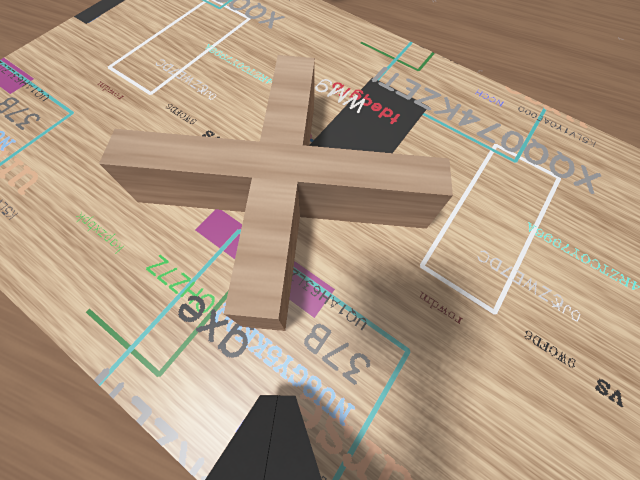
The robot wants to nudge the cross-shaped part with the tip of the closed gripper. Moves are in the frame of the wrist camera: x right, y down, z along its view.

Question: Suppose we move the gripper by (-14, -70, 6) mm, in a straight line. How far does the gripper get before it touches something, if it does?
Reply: About 24 mm
